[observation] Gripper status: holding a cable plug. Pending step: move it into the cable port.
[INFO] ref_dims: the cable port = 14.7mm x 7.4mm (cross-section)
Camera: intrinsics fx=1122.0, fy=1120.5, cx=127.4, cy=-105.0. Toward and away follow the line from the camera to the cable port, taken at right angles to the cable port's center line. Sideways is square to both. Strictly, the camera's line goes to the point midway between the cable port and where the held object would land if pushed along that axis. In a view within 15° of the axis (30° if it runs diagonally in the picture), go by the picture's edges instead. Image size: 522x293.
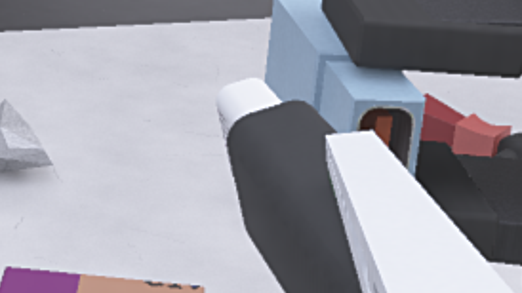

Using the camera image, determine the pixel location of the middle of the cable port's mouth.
(381, 158)
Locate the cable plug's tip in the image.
(248, 130)
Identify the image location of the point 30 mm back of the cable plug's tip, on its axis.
(339, 247)
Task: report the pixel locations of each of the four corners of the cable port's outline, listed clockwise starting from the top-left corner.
(361, 107), (415, 109), (400, 209), (347, 208)
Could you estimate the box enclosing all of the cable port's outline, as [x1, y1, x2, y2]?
[347, 107, 415, 209]
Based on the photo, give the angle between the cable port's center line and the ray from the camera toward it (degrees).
32 deg
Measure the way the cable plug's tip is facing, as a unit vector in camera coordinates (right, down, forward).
[-0.21, -0.21, 0.95]
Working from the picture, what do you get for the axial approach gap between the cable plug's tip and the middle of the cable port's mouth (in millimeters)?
1.6 mm
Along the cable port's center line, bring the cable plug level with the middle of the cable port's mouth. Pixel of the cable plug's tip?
(246, 125)
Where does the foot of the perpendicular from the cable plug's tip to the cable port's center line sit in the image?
(385, 164)
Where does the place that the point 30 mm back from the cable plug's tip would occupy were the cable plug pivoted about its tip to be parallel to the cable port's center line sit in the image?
(308, 252)
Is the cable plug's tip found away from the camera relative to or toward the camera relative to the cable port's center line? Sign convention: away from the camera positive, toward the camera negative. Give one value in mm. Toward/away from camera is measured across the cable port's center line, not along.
-14.4
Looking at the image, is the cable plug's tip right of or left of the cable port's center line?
left
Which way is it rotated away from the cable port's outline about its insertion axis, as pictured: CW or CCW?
CCW
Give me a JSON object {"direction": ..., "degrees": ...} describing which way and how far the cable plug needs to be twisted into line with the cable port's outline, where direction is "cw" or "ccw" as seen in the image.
{"direction": "cw", "degrees": 17}
